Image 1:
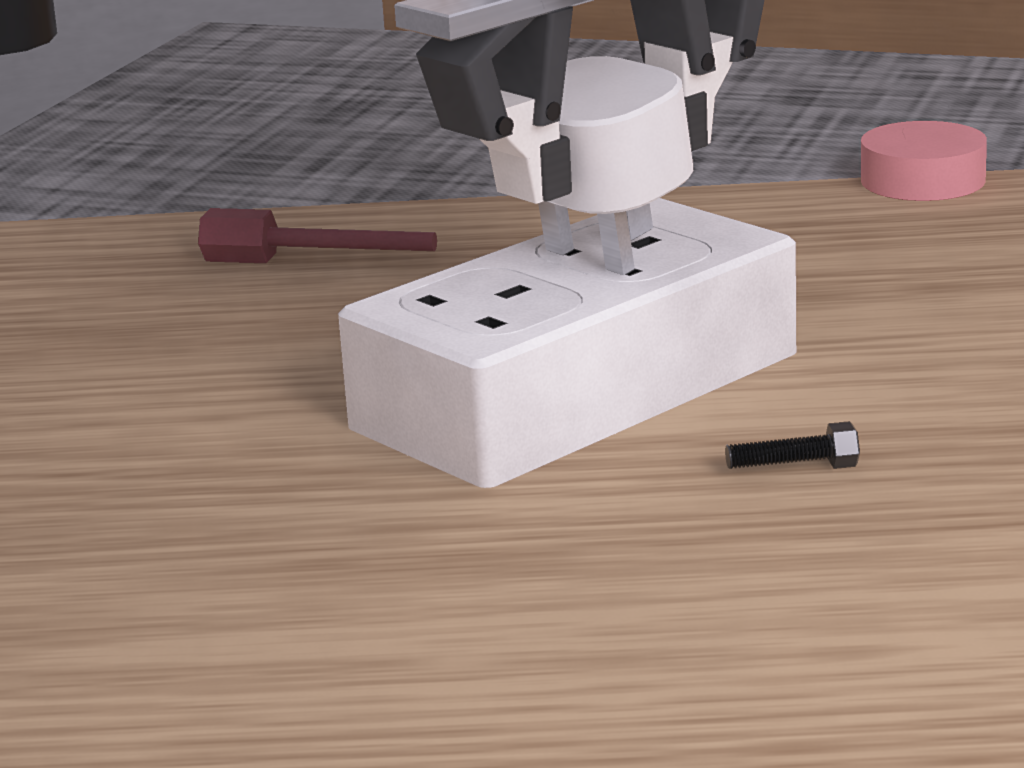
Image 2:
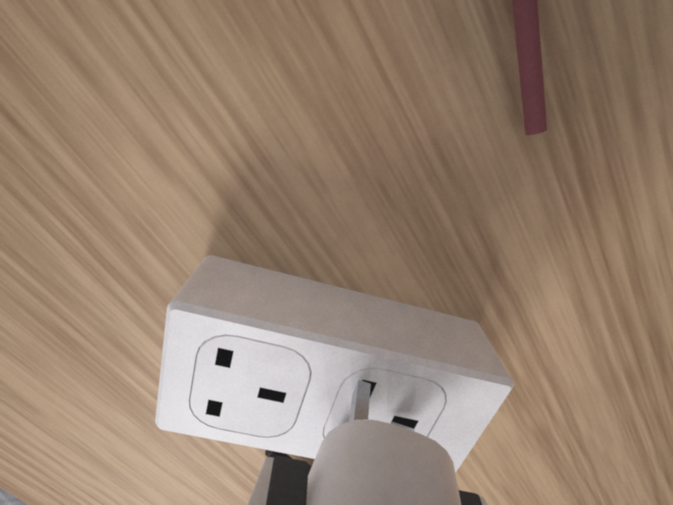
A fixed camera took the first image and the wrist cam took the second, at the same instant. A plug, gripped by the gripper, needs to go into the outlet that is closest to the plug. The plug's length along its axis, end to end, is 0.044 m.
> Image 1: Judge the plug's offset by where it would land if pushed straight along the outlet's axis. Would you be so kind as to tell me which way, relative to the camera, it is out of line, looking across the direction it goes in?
Toward the camera
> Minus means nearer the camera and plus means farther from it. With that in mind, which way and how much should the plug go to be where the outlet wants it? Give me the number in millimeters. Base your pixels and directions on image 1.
+1.0 mm
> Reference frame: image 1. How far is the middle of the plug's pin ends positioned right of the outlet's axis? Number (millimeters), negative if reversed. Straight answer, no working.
-1.6
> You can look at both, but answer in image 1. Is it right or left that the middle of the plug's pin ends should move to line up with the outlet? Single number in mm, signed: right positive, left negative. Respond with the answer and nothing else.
+1.6
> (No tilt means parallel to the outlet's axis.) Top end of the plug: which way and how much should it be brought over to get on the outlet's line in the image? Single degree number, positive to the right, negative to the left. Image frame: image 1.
5.8°
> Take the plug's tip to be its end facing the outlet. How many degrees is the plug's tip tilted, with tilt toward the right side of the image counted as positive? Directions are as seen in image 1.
5.8°
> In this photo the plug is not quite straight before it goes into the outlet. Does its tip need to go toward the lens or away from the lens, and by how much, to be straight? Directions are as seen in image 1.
Toward the lens, 5.6°
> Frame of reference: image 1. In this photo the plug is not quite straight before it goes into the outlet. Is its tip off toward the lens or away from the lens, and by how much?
Away from the lens, 5.6°
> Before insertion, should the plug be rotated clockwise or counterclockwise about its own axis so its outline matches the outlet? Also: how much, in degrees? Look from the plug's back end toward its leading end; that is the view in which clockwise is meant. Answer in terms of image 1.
0.0°
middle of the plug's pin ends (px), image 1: (616, 245)
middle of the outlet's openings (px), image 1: (623, 250)
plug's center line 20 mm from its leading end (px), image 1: (605, 174)
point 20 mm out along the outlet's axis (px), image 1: (620, 175)
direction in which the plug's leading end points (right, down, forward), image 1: [0.16, 0.86, 0.48]
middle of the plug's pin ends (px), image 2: (378, 420)
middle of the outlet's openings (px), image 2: (383, 418)
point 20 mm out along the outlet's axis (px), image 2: (391, 478)
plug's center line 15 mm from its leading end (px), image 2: (377, 463)
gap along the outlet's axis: 1.7 mm
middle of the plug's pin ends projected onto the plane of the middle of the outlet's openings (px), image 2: (378, 416)
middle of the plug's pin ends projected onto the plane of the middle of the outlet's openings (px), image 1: (616, 251)
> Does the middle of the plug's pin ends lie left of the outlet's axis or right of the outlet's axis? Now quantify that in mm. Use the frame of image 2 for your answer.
1.5 mm left
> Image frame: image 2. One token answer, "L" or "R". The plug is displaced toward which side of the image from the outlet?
L
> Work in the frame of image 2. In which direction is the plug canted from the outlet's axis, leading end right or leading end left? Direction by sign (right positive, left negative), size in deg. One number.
+7.4
